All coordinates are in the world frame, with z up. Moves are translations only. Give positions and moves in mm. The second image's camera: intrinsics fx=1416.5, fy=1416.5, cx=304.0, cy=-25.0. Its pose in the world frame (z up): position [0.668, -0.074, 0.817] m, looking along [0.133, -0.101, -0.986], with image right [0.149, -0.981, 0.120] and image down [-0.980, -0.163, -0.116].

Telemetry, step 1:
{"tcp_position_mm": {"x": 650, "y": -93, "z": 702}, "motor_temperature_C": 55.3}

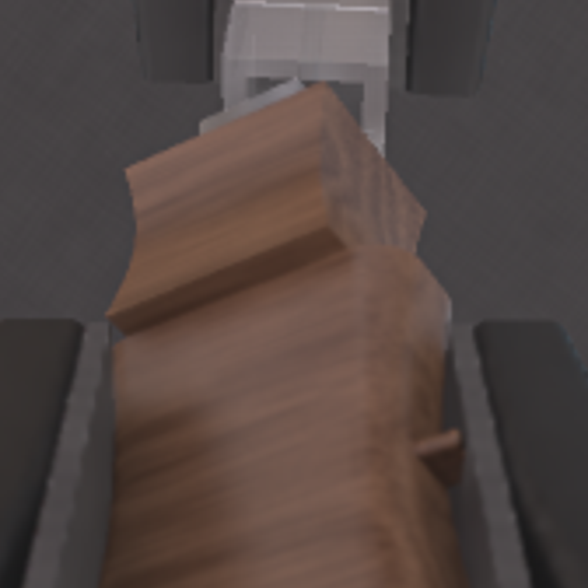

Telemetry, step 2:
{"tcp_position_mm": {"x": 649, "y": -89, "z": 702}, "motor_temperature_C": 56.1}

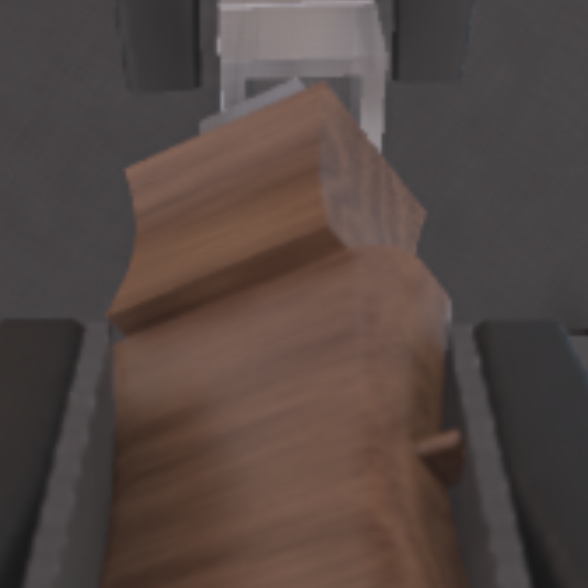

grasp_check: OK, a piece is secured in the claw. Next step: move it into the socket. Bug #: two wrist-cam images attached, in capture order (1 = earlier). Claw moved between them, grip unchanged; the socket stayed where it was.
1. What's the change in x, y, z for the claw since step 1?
{"x": -1, "y": 4, "z": 0}
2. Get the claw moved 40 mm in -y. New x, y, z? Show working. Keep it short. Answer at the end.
Now at {"x": 649, "y": -89, "z": 702}
Move by {"x": 0, "y": -40, "z": 0}
x: 649 + 0 = 649
y: -89 - 40 = -129
z: 702 + 0 = 702
So: {"x": 649, "y": -129, "z": 702}
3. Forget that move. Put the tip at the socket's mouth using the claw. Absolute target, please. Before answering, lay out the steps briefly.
Now at {"x": 649, "y": -89, "z": 702}
Move by {"x": 1, "y": -2, "z": 0}
x: 649 + 1 = 650
y: -89 - 2 = -91
z: 702 + 0 = 702
So: {"x": 650, "y": -91, "z": 702}
